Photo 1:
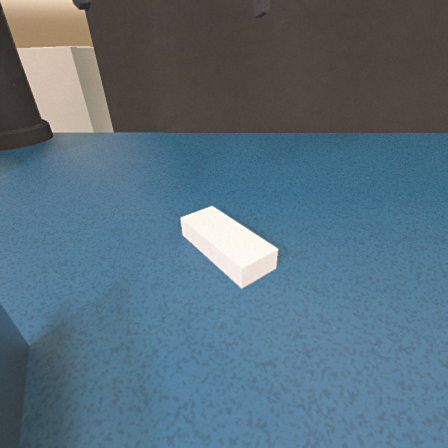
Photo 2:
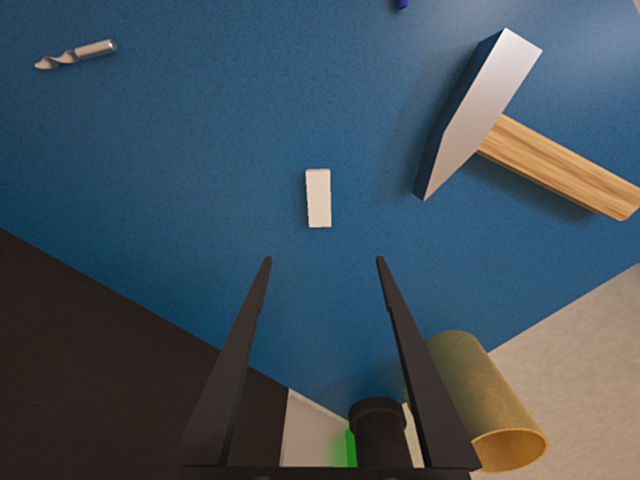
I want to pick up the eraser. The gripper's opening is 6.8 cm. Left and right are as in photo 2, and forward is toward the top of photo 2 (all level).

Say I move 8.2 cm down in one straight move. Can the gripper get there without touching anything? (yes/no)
yes

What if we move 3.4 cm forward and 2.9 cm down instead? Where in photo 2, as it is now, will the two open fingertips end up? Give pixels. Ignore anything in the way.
(275, 196) and (372, 195)

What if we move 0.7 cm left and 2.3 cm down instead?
(267, 243) and (359, 243)

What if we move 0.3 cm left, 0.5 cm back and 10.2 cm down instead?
(287, 214) and (353, 214)

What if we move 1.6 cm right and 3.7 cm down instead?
(300, 235) and (387, 235)

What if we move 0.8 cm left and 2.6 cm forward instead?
(255, 221) and (367, 220)

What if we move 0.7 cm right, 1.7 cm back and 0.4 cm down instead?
(285, 277) and (382, 277)

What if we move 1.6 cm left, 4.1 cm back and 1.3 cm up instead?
(250, 320) and (350, 320)

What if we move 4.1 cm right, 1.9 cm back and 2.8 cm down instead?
(332, 262) and (419, 261)
